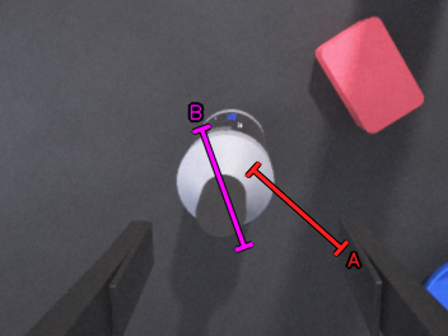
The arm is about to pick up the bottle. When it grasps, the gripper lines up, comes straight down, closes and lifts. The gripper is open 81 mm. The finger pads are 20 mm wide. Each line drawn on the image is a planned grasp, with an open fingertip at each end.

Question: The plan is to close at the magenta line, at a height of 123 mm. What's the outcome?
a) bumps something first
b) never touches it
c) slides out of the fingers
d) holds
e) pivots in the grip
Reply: d
